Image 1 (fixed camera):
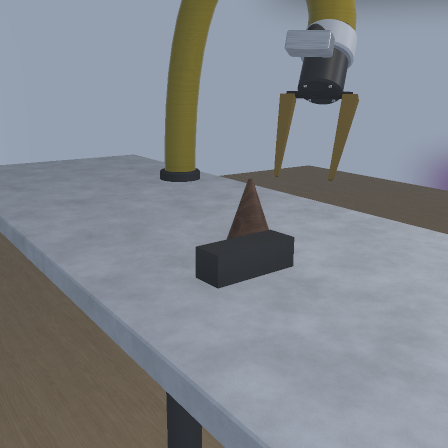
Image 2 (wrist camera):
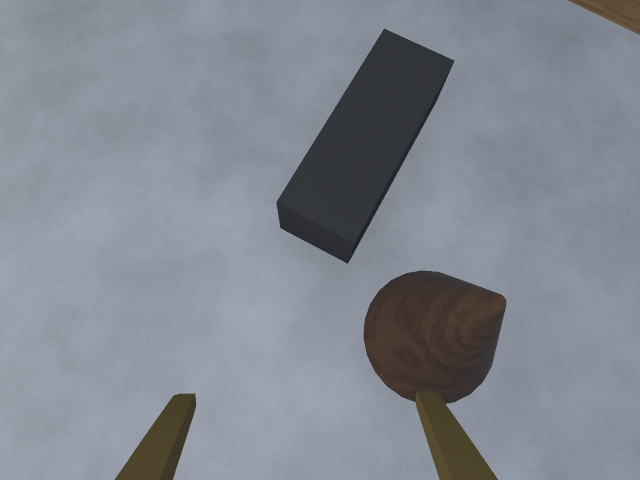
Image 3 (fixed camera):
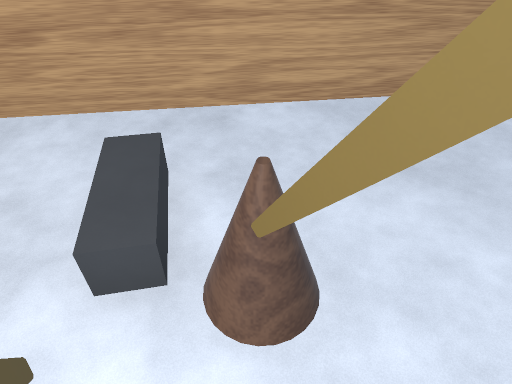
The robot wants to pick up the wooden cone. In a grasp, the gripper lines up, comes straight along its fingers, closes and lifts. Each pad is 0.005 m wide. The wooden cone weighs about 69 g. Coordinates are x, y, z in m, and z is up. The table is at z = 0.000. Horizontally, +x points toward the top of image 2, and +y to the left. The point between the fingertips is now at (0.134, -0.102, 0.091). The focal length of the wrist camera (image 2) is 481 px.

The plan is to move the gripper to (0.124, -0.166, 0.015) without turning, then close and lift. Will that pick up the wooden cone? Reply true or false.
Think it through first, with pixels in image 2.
Open fingertips: (376, 420) and (523, 419)
Their height above the table: 0.015 m
Way in: clear.
Between the pads: nothing. They close 0.011 m short of it.
Answer: false
